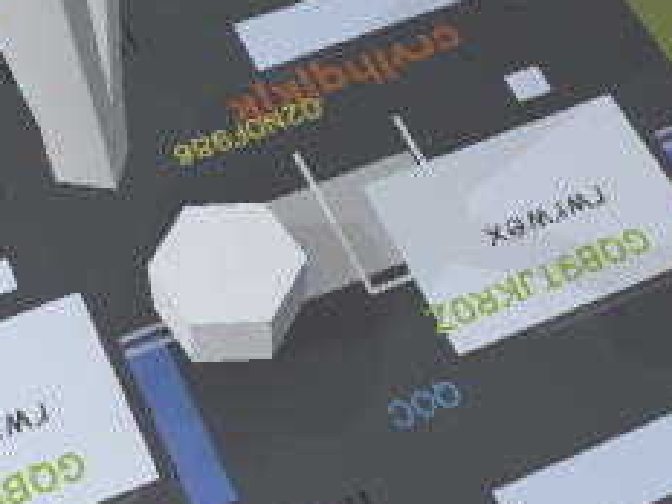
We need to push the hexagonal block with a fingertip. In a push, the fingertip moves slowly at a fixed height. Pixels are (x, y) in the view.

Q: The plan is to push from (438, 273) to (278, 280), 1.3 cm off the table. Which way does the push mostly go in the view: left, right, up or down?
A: left

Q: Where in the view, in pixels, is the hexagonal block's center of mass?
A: (228, 282)

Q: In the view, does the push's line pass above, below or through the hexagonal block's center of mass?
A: Through it

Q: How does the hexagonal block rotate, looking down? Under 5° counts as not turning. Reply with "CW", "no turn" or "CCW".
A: no turn
